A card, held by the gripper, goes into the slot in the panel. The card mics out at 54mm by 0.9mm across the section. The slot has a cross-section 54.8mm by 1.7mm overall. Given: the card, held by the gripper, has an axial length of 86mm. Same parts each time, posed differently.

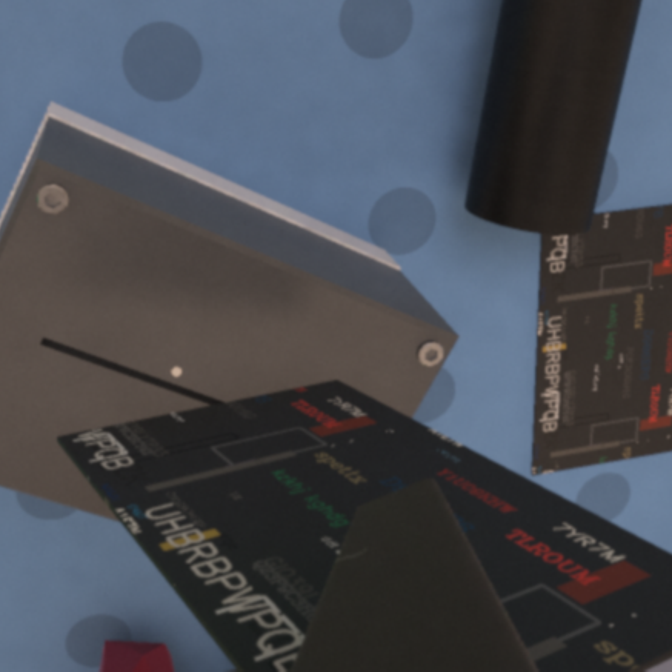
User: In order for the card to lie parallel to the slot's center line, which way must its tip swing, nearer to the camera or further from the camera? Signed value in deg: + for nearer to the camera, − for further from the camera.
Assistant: 5.9
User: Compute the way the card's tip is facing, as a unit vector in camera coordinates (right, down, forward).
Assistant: [-0.49, -0.14, 0.86]

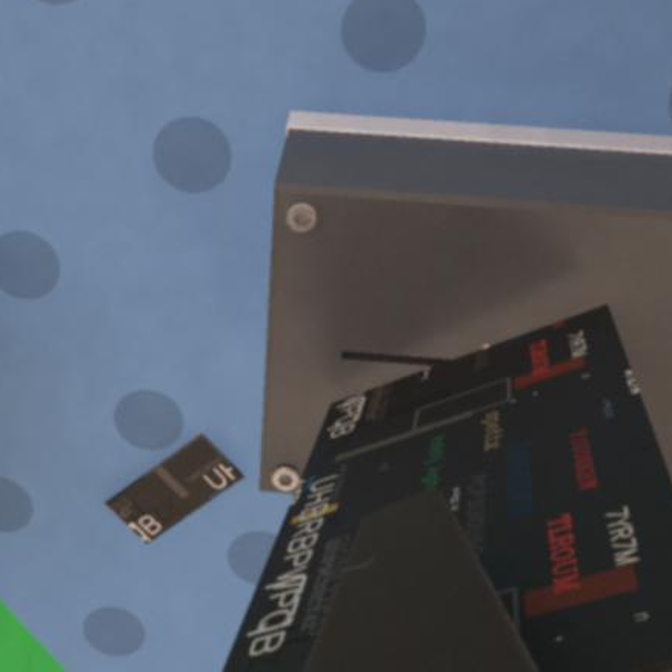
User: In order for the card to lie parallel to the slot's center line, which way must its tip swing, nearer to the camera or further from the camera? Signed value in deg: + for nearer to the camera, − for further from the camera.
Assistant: 8.1
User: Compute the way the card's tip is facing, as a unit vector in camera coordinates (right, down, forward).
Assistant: [0.22, -0.25, 0.94]
